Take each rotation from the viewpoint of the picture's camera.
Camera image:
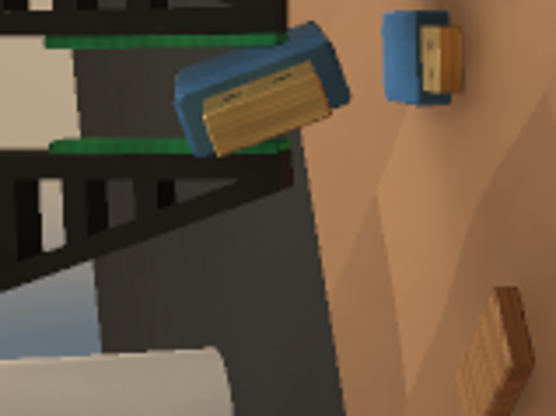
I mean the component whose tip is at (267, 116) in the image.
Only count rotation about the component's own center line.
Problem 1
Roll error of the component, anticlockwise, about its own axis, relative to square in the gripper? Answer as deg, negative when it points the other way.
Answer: 19

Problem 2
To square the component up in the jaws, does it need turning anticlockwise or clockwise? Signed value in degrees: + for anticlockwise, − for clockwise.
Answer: -19
